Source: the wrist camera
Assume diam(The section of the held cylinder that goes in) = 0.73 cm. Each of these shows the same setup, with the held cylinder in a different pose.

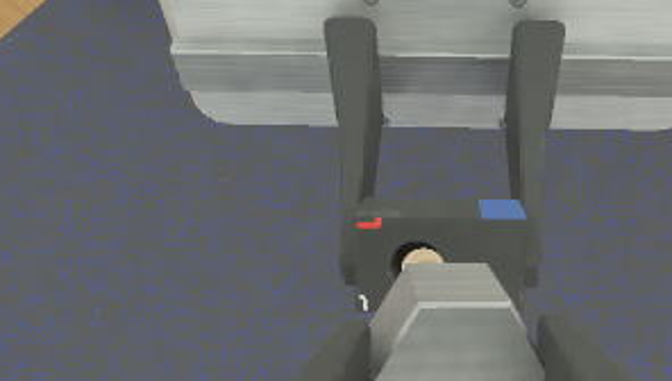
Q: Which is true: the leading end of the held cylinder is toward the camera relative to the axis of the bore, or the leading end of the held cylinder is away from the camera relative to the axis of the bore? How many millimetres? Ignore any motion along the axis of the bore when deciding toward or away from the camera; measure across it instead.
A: 2.5 mm toward

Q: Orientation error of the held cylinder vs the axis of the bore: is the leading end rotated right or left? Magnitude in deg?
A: 8° left

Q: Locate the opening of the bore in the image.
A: x=416, y=266

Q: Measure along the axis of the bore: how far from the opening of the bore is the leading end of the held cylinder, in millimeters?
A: 9.2 mm

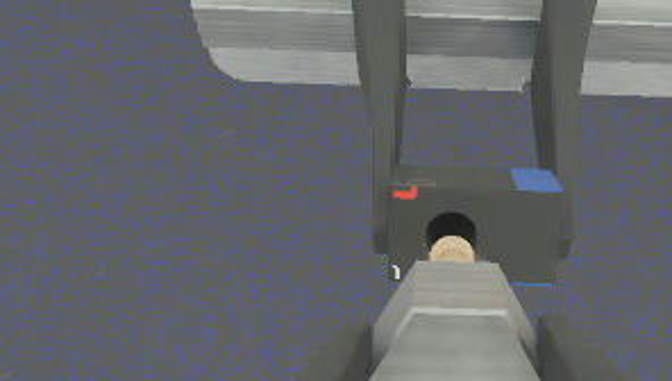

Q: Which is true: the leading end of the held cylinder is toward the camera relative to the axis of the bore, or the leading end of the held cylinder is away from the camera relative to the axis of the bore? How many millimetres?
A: 0.0 mm

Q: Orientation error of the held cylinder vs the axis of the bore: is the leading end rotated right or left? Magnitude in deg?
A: 0°

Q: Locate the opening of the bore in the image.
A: x=451, y=237

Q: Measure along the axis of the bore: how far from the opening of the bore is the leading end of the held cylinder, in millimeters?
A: 10.1 mm

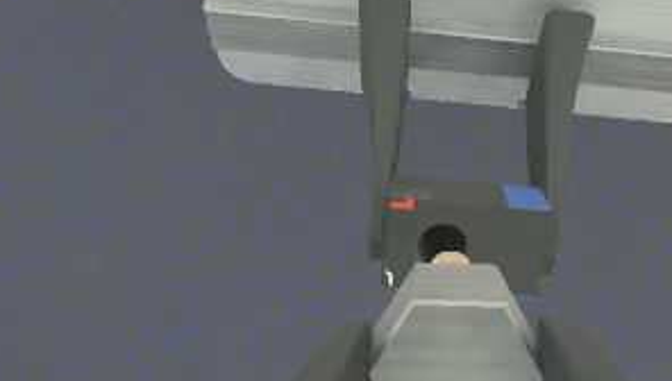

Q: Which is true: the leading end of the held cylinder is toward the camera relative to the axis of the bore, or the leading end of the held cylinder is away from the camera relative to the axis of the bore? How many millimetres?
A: 1.4 mm toward

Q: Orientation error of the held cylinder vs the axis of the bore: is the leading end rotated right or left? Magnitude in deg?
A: 0°

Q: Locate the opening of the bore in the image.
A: x=443, y=248

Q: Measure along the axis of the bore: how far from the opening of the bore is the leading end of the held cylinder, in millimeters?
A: 16.3 mm

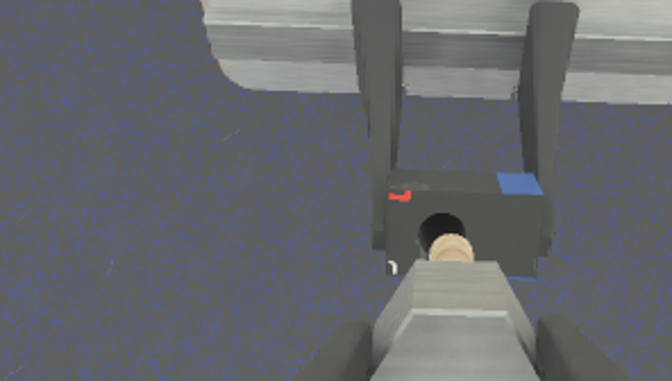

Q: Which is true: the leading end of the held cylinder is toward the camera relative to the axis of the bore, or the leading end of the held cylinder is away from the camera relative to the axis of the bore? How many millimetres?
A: 4.4 mm toward

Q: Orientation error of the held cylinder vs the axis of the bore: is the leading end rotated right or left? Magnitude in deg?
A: 0°

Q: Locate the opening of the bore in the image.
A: x=442, y=235

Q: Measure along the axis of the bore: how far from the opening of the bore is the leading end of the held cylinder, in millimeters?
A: 23.3 mm
